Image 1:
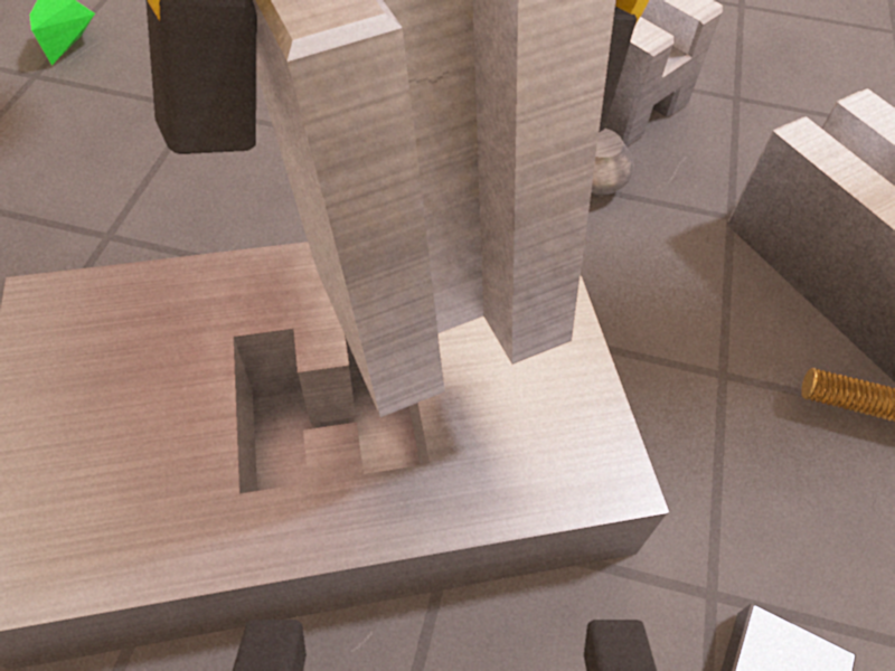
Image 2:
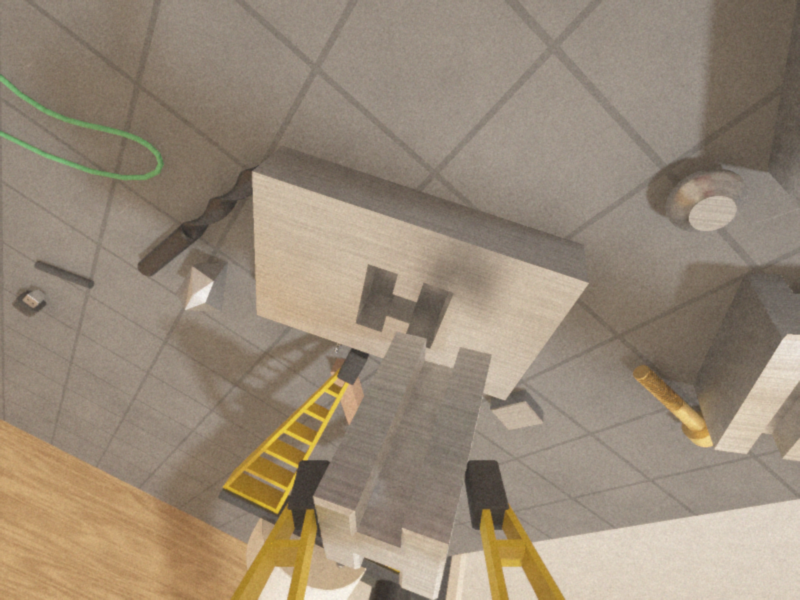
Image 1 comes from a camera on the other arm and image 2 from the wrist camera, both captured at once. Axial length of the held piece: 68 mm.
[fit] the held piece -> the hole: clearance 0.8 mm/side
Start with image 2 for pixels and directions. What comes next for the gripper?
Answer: Tilt the held piece's tail end 4.9° right and 3.0° to the far side, pivoting on its tip. Roll it 12.4° clockwise, as seen from its tail end. Shift the held piece 22.6 mm left and 1.5 mm to the near side. Then push it straight in.

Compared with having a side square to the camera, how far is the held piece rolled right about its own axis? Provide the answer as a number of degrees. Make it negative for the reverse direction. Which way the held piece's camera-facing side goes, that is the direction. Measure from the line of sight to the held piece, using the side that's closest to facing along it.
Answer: -8.4
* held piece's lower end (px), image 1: [438, 308]
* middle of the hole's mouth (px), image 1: [326, 396]
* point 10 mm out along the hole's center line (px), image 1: [321, 371]
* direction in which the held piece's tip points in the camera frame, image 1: [0.06, 0.59, 0.81]
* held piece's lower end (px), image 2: [440, 373]
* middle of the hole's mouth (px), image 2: [401, 309]
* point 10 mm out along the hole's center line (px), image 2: [395, 325]
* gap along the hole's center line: 26.2 mm
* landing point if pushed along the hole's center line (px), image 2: [450, 326]
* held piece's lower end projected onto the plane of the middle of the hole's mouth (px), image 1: [435, 382]

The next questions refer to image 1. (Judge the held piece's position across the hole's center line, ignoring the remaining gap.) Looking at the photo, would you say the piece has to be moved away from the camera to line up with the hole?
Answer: No

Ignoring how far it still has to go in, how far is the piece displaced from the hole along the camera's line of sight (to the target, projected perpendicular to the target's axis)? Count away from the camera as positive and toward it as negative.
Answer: +1.4 mm

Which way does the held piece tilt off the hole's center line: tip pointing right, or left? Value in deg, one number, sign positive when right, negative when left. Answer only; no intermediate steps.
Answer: 5.3

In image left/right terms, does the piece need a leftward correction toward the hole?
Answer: Yes

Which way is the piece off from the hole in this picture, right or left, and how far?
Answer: Right, 22.6 mm
